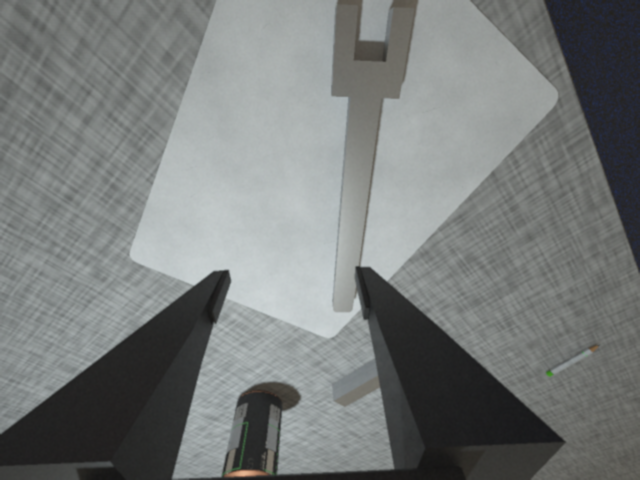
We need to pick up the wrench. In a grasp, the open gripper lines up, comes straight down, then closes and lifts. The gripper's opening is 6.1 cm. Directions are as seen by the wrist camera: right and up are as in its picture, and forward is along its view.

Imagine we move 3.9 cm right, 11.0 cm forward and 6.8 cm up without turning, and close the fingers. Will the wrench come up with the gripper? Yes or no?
No

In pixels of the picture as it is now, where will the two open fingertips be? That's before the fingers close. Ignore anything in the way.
[315, 181] and [383, 180]
